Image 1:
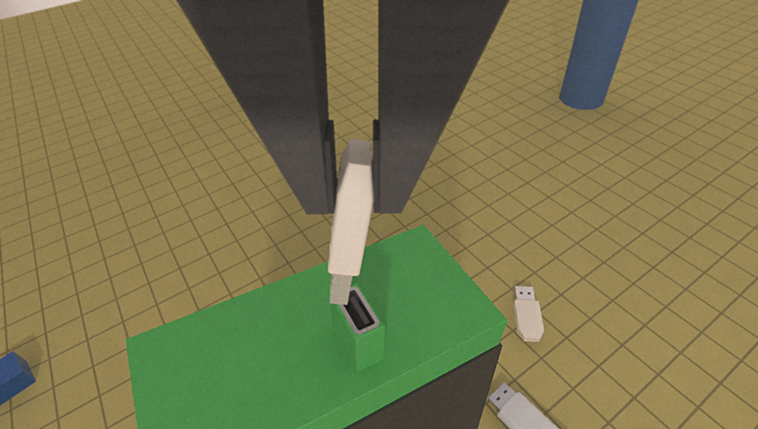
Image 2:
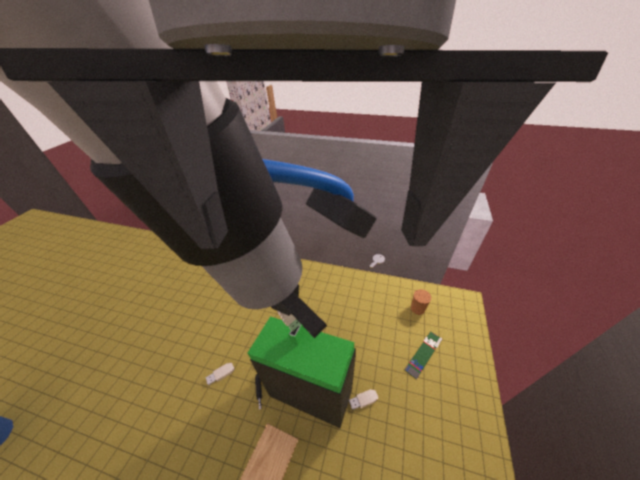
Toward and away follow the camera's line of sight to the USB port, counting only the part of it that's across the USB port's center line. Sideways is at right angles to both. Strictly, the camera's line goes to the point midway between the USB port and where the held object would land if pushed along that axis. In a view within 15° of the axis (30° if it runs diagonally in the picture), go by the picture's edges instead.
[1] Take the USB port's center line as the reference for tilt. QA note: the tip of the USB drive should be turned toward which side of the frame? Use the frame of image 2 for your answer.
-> Left
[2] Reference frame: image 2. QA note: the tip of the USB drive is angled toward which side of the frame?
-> Right
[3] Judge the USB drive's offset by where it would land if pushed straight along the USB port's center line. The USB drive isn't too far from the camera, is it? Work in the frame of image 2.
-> No, it isn't.
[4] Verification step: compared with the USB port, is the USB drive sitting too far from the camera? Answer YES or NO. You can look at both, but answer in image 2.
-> NO
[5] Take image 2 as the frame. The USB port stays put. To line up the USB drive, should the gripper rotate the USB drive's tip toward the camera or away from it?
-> Rotate the tip 7° away from the camera.
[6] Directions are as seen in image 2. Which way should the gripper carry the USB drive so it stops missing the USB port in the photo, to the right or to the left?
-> It should carry it to the left.
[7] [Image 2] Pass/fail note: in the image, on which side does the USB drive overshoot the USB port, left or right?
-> Right
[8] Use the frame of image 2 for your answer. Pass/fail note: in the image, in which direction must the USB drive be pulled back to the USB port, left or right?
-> Left
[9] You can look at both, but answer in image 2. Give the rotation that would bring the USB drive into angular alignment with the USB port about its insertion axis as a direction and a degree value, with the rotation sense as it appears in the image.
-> anticlockwise 27 deg
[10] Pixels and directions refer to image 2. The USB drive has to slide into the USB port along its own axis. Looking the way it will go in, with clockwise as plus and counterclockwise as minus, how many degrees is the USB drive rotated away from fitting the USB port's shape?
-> +27°
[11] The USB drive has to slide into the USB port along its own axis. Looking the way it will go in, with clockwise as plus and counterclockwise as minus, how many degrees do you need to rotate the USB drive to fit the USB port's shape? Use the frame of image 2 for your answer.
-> -27°
